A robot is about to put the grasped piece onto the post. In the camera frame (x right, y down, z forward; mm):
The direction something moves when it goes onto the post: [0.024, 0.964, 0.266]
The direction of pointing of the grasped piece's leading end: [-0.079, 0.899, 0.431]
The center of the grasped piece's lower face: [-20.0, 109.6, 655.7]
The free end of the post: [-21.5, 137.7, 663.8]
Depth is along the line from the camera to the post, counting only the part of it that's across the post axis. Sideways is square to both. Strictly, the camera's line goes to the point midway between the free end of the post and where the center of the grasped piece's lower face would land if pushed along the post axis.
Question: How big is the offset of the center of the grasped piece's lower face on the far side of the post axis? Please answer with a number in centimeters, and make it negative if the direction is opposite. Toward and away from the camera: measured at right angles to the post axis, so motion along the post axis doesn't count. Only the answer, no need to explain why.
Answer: -0.05
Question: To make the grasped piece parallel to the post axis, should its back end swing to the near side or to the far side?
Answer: Far side
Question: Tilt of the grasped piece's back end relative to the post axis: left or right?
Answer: Right
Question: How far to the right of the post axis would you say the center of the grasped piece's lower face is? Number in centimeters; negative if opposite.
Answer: 0.22
